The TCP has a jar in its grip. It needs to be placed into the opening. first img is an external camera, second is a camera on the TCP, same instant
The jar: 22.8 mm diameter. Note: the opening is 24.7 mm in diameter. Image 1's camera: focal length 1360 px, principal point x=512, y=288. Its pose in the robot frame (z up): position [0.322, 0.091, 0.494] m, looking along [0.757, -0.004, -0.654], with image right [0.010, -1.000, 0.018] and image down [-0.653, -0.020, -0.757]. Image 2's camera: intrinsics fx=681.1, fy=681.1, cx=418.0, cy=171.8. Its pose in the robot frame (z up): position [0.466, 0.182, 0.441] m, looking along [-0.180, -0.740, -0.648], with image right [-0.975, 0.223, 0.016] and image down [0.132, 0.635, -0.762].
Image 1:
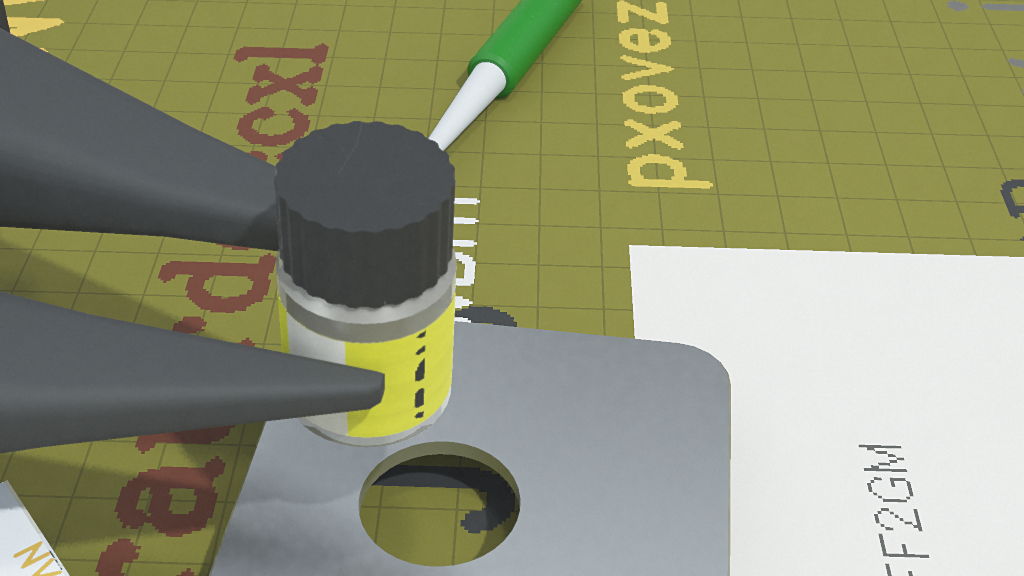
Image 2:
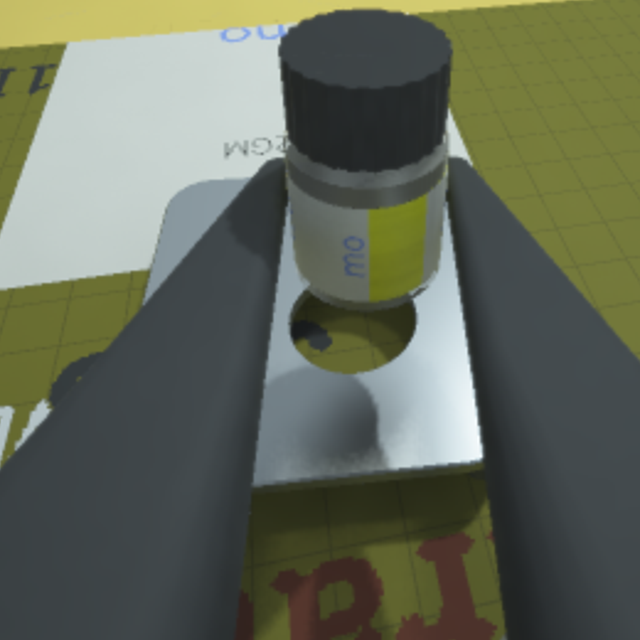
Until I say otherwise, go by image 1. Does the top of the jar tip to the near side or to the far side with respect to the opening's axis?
near side

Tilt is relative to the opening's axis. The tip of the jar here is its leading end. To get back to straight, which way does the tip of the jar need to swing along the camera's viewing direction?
Toward the camera

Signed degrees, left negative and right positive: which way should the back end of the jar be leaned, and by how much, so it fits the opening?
-2°

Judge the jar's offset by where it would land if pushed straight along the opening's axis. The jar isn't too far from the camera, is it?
No, it isn't.

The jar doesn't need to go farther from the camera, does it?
Yes, it does.
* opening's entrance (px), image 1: x=439, y=501
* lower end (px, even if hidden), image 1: x=368, y=394
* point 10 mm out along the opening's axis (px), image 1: x=438, y=456
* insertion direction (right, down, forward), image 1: [-0.02, 0.76, 0.65]
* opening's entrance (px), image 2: x=353, y=318
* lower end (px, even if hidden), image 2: x=368, y=264
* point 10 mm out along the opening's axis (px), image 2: x=350, y=284
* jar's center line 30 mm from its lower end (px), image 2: x=366, y=104
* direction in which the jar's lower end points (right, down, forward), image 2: [-0.04, 0.79, 0.61]
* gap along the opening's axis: 2.51 cm
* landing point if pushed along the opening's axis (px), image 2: x=372, y=356
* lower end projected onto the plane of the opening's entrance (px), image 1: x=377, y=510
